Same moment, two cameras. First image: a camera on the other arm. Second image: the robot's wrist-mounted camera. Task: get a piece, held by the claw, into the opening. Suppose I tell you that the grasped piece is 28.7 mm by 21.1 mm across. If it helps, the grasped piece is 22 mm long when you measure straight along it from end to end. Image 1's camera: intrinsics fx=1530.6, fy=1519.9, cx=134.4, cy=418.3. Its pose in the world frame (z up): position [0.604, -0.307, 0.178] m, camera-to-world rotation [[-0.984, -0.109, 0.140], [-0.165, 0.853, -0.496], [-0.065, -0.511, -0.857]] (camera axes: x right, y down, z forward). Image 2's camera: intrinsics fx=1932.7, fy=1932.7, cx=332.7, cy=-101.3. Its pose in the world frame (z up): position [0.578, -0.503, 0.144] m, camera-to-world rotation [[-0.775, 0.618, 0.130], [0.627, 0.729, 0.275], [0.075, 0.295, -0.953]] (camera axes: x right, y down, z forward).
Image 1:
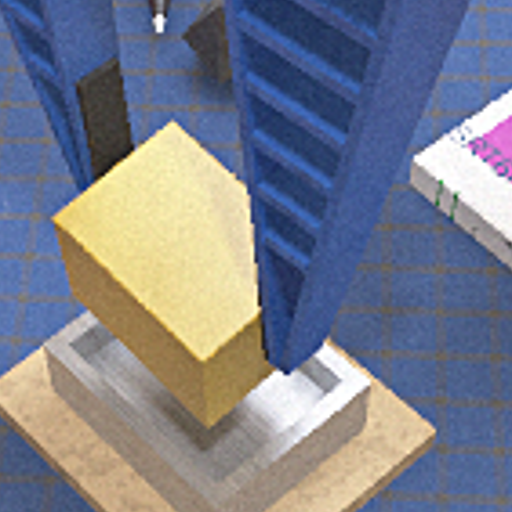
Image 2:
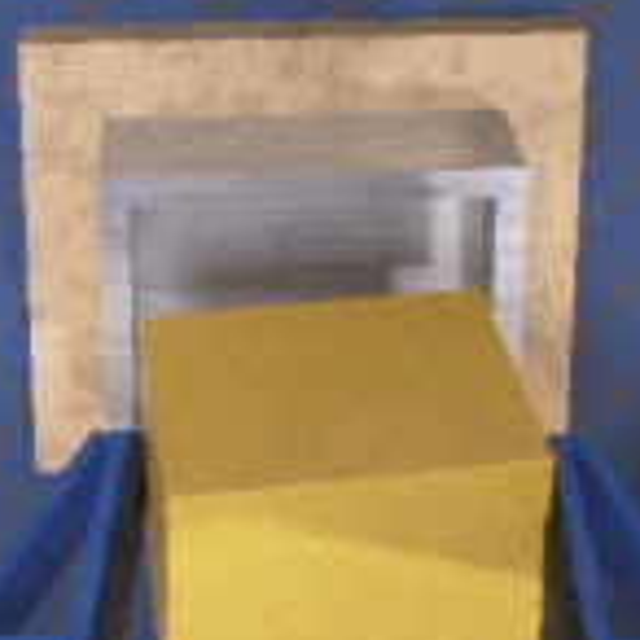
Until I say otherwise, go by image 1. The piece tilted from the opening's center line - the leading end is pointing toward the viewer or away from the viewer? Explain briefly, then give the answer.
Leading end at [194, 313]
20 mm back along its center line: [187, 245]
If it were straight, that would be at [189, 226]
The difference has a component of 18.3 px toward the viewer
At about 6.12 px/mm, that's 18.3 / 6.12 = 3.0 mm
Its back end leans asin(3.0 / 20) = 9° that way, so its leading end points away from the viewer
Final answer: away
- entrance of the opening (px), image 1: [204, 362]
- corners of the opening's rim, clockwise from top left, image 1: [68, 344], [192, 251], [344, 381], [216, 485]
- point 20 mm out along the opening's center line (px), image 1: [200, 283]
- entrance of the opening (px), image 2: [313, 327]
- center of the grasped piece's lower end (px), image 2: [309, 404]
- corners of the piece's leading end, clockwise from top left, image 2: [138, 316], [480, 286], [468, 486], [143, 520]
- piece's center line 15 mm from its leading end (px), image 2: [341, 525]
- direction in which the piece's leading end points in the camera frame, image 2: [-0.18, -0.39, 0.90]
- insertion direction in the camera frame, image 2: [-0.08, -0.29, 0.95]
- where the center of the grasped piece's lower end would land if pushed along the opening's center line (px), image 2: [301, 332]
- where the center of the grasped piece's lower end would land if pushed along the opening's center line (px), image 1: [196, 360]
